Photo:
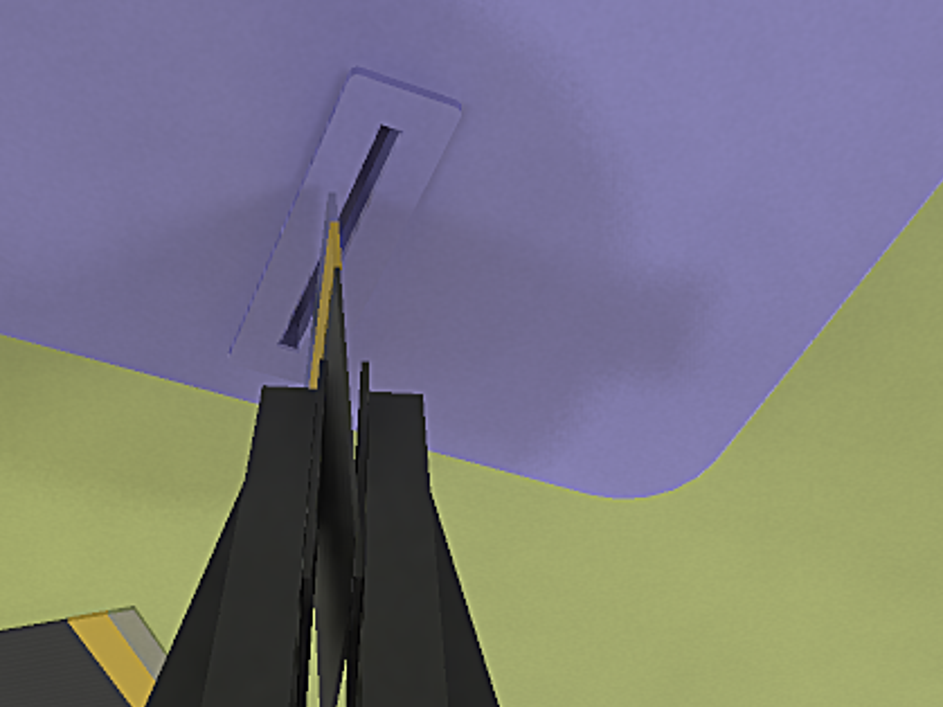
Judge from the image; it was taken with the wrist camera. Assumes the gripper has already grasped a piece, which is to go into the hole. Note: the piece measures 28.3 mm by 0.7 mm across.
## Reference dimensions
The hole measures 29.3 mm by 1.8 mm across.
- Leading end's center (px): (318, 302)
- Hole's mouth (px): (336, 246)
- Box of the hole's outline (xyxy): [280, 126, 400, 350]
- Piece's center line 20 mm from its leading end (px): (327, 457)
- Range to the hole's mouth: 14.7 cm
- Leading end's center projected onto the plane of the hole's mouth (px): (318, 293)
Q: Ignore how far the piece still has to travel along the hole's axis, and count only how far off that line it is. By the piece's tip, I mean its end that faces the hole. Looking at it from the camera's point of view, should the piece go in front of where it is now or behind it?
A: front
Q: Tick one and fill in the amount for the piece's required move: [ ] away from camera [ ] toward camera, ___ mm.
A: Toward camera, 6 mm
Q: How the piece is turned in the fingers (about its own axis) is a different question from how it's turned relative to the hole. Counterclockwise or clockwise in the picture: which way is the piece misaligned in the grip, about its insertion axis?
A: clockwise
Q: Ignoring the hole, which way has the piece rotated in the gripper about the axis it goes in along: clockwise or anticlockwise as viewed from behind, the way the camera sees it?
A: clockwise
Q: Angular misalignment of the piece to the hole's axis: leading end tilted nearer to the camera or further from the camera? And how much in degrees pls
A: 2.2° nearer
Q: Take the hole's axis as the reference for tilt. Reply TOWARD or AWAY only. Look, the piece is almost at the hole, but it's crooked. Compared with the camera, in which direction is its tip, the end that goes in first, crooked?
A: TOWARD
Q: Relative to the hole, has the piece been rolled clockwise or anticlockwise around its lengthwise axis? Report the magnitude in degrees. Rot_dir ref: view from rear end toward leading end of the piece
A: 13.9° anticlockwise
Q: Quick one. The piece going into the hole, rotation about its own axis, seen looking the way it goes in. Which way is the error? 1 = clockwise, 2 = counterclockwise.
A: 2
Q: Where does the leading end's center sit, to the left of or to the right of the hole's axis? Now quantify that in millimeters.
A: 1 mm left
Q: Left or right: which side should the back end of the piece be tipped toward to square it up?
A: Left
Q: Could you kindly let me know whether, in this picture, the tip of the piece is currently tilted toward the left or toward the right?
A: The tip is tilted toward the left.
